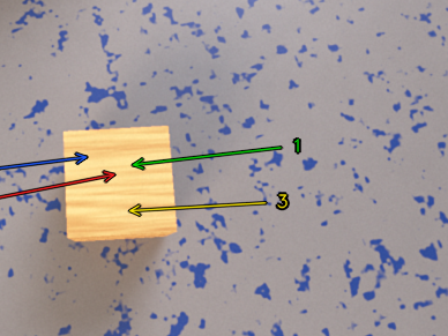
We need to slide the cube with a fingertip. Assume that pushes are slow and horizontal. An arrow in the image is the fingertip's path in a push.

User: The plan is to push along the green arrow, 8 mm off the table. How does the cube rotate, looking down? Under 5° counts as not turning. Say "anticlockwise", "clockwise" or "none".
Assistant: anticlockwise
